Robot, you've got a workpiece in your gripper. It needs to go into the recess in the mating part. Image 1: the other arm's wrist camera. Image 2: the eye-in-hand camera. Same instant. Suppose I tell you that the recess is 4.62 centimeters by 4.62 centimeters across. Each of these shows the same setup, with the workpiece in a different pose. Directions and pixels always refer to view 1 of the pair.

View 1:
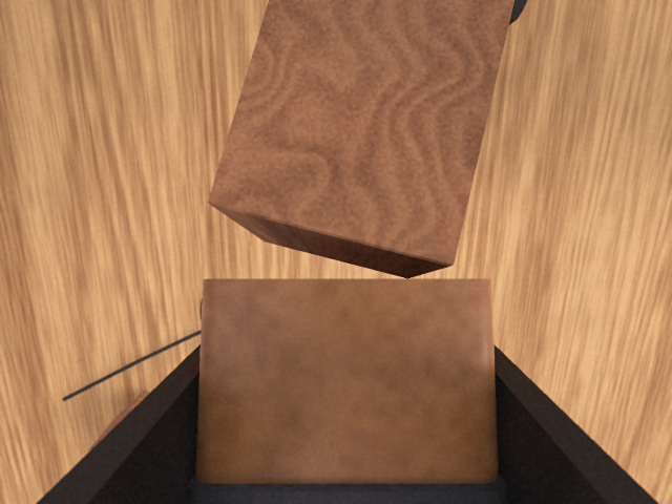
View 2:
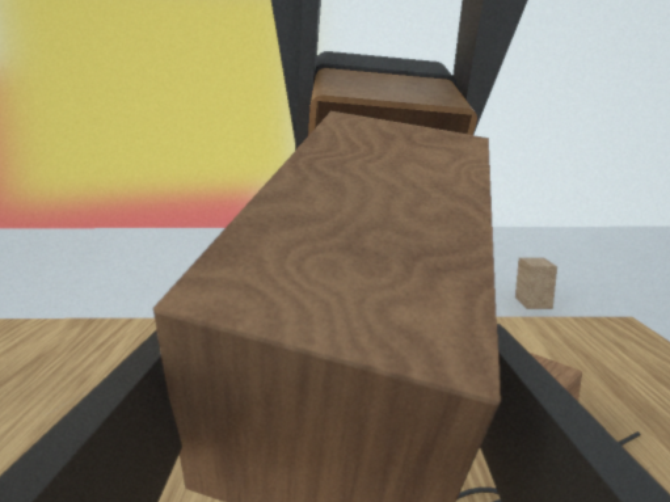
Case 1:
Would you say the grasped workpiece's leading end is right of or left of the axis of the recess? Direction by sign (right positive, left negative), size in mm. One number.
-3.2

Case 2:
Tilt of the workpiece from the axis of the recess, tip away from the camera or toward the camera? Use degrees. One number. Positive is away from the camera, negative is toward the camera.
0

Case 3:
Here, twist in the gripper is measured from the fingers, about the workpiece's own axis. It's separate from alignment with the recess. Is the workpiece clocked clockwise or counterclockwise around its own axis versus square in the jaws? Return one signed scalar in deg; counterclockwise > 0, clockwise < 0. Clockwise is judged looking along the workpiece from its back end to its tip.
-4

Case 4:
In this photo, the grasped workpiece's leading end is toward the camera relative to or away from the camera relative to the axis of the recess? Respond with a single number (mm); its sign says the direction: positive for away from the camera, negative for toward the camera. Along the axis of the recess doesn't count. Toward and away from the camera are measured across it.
1.1

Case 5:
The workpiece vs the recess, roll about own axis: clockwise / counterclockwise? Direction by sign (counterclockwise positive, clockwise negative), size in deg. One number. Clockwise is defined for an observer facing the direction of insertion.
0

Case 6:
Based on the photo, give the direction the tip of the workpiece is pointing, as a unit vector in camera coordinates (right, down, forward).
[-0.25, 0.96, -0.10]

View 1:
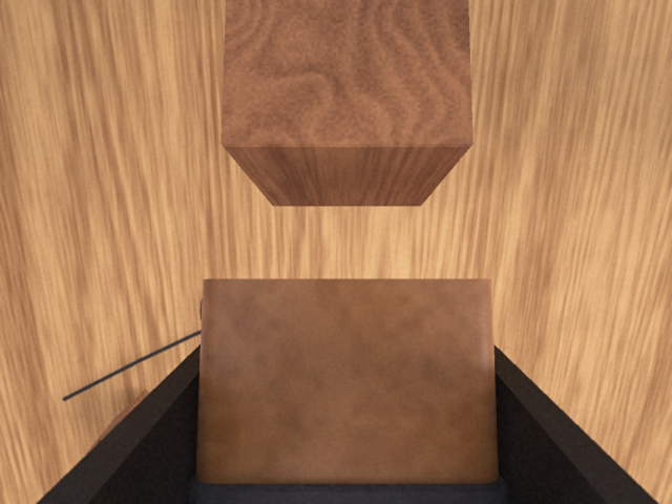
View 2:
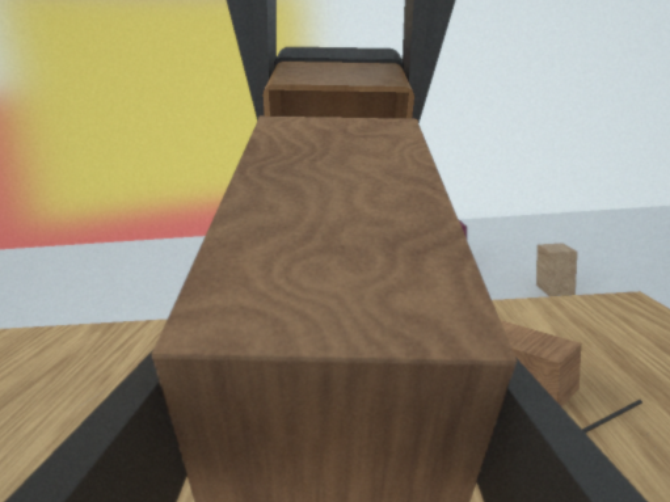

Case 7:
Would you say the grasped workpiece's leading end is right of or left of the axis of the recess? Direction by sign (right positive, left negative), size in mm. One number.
0.0

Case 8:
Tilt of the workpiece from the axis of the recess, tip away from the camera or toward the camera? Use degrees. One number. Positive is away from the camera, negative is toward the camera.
0

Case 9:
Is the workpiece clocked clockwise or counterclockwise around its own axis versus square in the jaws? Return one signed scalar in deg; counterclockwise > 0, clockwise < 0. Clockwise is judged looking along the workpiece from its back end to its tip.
0

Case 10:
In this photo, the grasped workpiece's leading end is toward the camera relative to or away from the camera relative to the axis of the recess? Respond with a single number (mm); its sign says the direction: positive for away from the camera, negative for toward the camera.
0.0

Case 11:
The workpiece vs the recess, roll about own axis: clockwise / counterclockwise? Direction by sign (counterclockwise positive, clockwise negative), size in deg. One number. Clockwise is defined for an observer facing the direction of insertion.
0

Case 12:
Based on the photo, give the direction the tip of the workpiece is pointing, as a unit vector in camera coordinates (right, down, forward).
[0.00, 1.00, -0.09]

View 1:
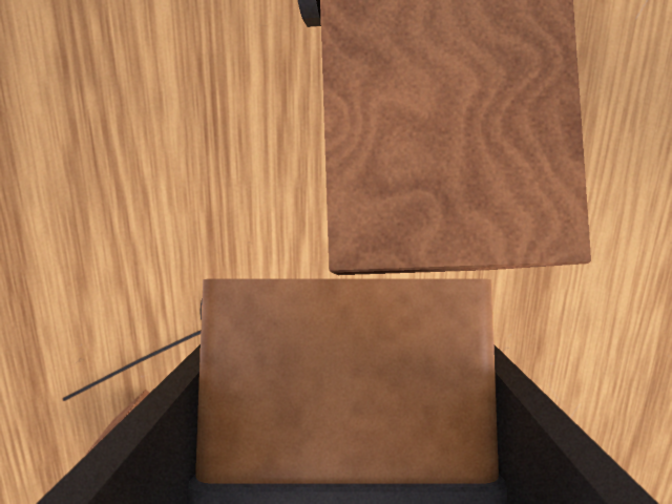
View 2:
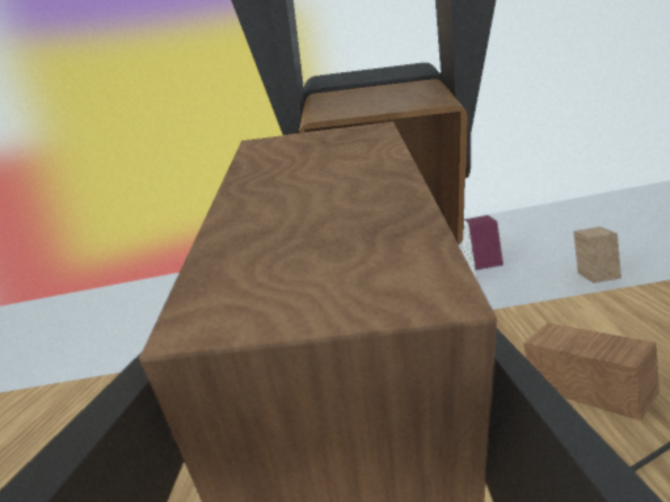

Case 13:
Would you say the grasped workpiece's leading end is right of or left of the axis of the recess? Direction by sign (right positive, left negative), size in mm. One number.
19.3

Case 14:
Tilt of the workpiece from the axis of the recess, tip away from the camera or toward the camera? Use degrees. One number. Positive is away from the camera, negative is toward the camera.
3

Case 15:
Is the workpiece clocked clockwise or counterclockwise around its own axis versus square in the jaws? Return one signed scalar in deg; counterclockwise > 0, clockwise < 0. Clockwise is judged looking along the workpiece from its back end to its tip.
8

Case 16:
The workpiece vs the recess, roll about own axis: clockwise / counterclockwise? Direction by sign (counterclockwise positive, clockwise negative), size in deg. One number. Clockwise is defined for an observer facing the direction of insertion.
0

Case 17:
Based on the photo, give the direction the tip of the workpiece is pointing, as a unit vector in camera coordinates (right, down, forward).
[0.03, 1.00, -0.05]

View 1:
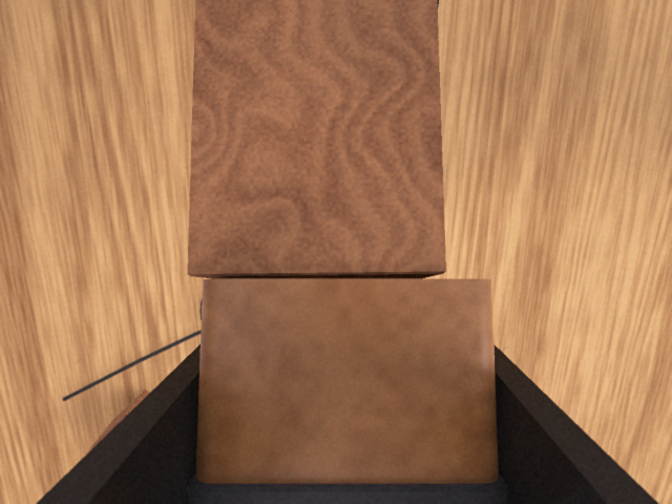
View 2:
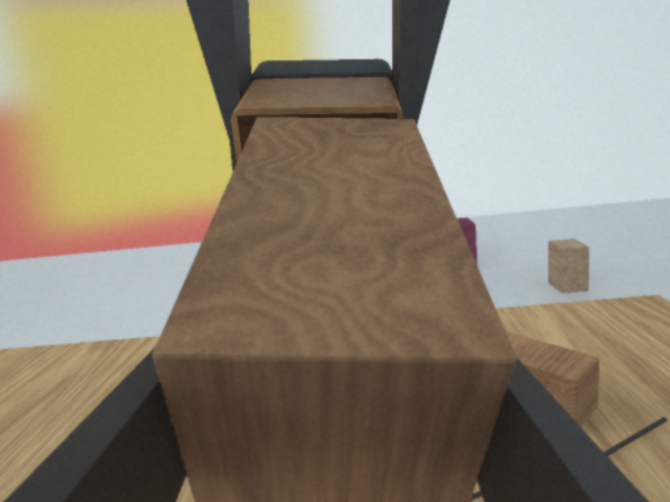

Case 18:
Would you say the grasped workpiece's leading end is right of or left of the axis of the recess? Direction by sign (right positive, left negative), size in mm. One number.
-4.7

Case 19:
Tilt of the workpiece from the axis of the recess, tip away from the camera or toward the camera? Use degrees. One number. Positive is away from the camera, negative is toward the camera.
0

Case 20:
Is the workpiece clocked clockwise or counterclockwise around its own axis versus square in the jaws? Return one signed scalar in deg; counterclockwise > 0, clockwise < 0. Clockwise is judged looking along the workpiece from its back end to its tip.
0

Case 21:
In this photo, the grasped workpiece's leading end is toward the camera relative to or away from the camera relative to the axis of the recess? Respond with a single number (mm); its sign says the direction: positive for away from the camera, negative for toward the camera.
0.4

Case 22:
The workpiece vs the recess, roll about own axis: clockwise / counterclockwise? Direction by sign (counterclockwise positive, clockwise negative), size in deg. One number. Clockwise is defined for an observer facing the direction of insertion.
-2

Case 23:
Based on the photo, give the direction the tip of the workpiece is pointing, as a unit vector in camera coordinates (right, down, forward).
[0.01, 1.00, -0.09]

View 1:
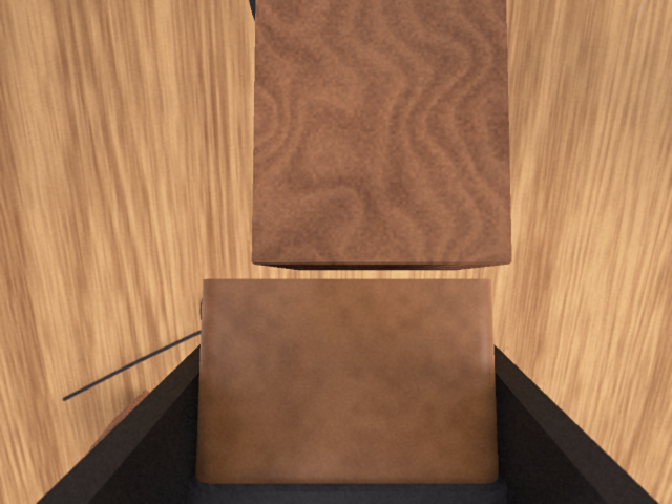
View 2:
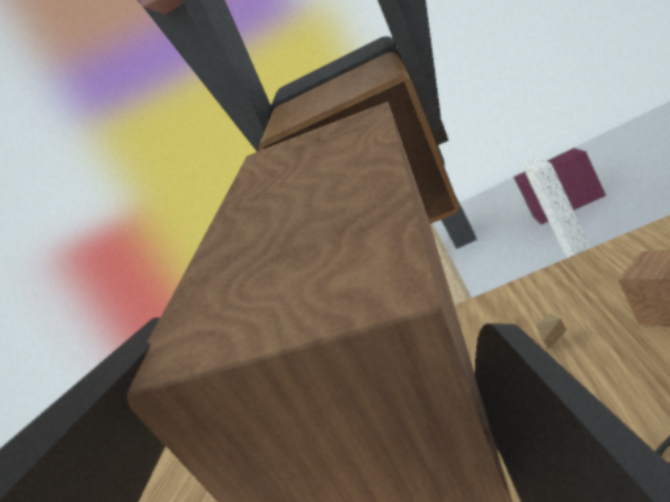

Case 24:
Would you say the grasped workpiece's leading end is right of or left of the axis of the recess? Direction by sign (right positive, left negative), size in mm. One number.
6.9

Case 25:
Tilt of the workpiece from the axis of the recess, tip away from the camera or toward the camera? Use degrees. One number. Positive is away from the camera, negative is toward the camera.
2

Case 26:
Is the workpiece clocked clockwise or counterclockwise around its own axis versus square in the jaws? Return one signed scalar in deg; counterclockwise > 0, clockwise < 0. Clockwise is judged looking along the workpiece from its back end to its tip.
23

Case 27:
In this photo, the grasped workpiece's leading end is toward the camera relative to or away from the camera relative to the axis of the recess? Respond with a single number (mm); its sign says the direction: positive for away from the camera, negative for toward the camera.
0.4

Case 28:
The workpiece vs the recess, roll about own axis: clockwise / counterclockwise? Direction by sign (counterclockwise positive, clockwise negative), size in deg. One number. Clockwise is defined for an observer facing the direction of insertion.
-4

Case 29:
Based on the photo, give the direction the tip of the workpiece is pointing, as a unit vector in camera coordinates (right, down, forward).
[0.00, 1.00, -0.05]

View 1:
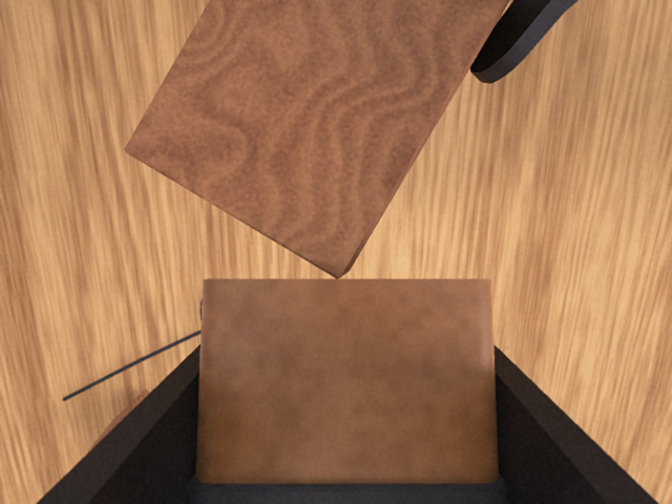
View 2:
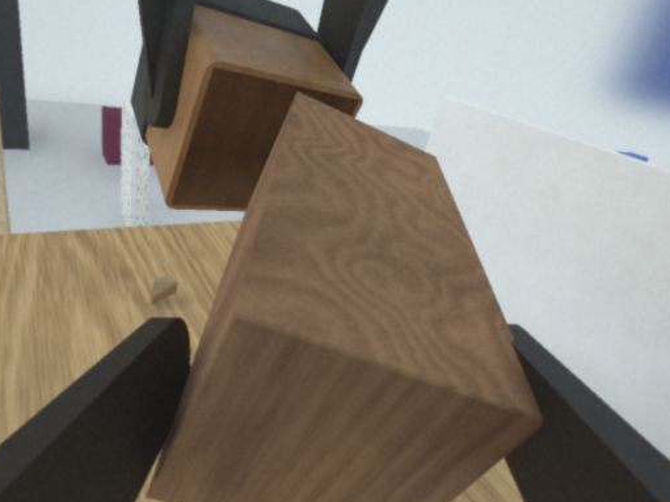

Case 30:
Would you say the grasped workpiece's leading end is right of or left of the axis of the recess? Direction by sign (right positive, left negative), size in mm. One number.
-19.5

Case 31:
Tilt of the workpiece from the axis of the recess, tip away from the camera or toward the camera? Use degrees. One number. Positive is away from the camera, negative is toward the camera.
11

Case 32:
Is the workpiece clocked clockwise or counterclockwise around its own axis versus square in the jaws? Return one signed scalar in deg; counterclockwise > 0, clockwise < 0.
-25

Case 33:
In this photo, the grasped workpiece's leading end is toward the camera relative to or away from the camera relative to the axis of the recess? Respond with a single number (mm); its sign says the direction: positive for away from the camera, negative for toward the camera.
2.7

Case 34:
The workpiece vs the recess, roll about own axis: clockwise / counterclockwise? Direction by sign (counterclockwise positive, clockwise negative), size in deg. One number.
-1

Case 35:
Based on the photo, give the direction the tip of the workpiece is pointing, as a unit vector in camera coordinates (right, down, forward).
[-0.51, 0.86, 0.02]
